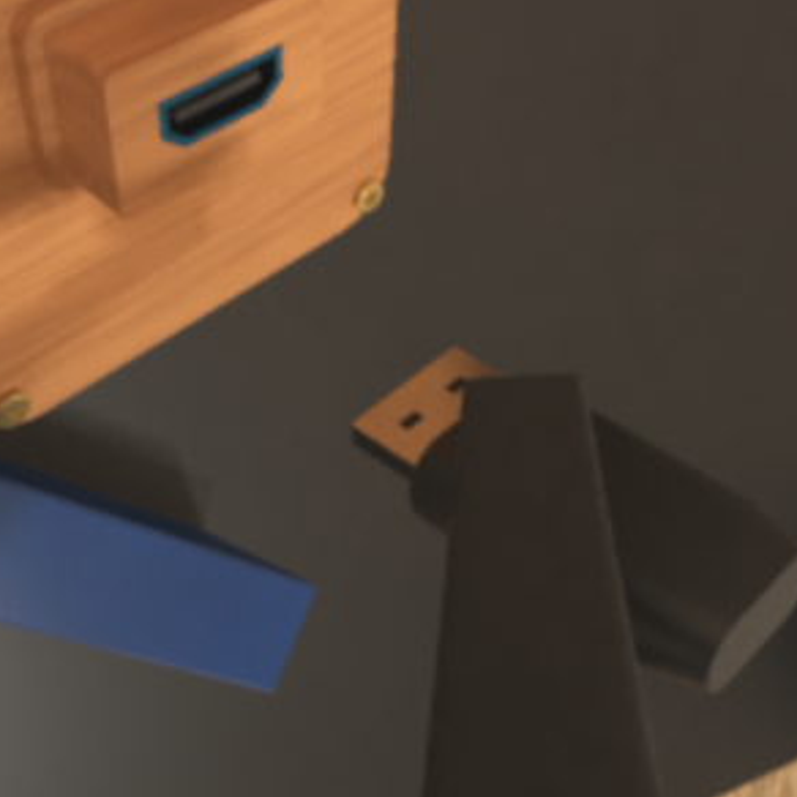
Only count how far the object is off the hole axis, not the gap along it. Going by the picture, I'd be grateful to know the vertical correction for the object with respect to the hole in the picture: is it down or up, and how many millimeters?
Up, 13.5 mm

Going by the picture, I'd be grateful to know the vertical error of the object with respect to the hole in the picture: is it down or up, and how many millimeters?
Down, 13.5 mm

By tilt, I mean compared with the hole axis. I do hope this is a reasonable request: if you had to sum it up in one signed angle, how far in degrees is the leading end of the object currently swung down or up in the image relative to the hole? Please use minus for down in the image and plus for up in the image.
-5.6°

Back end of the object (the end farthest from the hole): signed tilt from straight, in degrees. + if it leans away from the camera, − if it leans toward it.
-7.5°

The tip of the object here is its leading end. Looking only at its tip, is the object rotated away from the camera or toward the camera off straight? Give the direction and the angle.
Away from the camera, 7.5°
